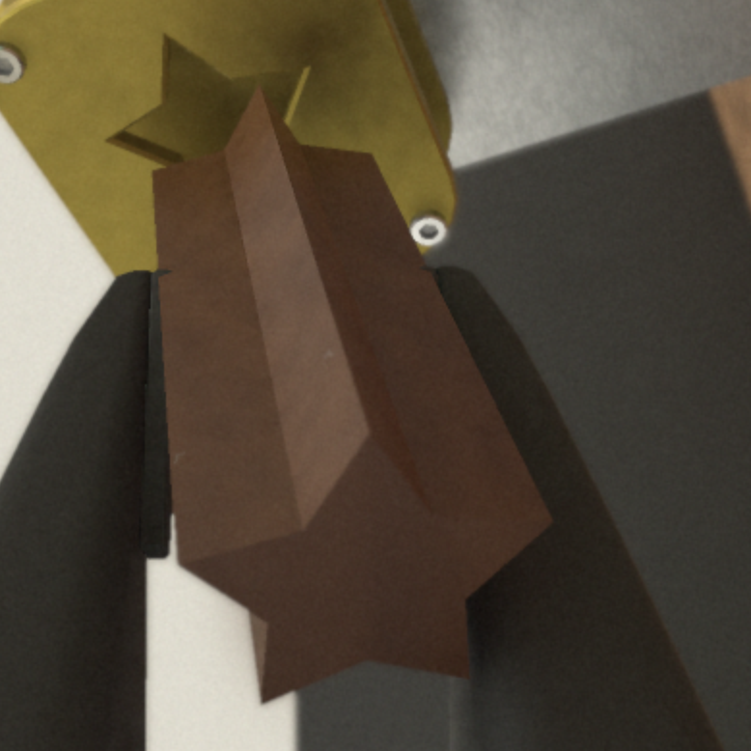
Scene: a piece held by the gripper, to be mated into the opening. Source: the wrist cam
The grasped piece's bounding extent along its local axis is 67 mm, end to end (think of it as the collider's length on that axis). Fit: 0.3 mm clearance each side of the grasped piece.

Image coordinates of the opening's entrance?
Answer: [220, 135]
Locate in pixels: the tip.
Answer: [264, 194]
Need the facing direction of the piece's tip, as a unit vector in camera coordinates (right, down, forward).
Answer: [-0.13, -0.54, 0.83]
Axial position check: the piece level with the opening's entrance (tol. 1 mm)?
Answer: No
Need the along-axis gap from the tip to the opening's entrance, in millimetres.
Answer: 12.5
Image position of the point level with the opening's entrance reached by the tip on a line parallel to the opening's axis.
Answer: [272, 138]
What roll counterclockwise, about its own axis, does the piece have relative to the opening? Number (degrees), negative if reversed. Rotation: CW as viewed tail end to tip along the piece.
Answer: -23
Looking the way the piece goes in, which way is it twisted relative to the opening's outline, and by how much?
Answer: Clockwise, 23°
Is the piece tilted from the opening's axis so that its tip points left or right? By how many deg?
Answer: 9° left
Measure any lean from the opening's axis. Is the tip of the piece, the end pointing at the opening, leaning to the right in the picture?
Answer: No
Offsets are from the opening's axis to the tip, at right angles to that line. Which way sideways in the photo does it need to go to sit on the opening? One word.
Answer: left
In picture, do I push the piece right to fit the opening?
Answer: No
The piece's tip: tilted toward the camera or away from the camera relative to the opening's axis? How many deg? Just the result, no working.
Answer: 13° away
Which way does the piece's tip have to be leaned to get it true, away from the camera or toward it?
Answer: Toward
